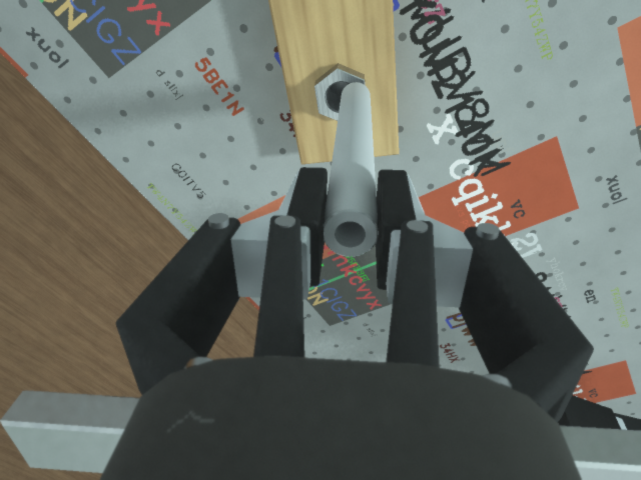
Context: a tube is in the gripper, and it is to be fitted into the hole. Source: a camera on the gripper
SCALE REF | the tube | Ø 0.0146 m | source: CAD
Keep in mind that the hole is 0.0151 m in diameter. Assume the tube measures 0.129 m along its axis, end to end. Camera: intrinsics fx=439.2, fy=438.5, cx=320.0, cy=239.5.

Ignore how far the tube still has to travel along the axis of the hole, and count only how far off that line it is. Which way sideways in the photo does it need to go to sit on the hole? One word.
left

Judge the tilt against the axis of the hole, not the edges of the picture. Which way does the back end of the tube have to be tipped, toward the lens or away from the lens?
Away from the lens

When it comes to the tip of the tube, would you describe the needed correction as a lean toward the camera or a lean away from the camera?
Toward

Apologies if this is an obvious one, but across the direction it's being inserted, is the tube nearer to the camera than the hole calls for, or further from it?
nearer
